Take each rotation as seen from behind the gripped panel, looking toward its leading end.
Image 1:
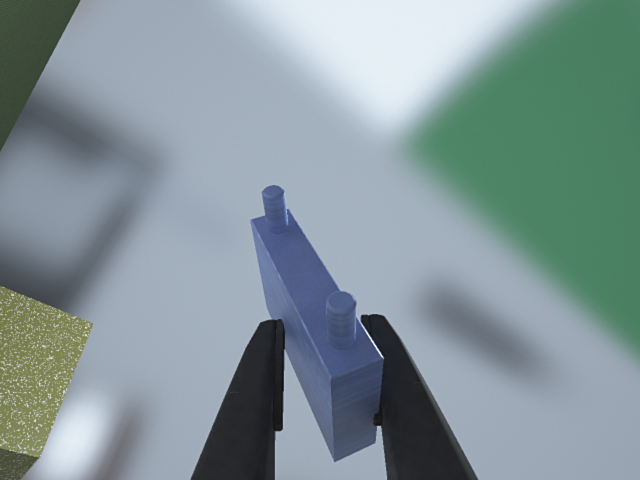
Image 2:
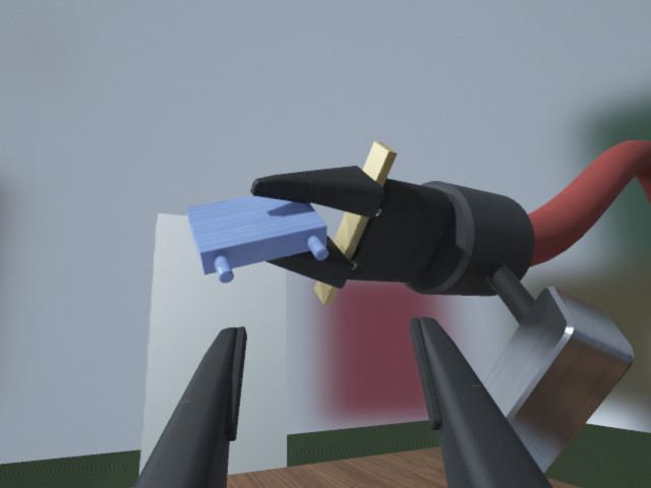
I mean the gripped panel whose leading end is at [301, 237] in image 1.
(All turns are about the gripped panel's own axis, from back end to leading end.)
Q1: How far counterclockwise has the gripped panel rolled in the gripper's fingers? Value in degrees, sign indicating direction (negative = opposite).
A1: -21

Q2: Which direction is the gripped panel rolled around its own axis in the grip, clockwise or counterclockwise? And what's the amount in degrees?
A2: Clockwise, 21°

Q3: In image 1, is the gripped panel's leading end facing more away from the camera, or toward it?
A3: Toward
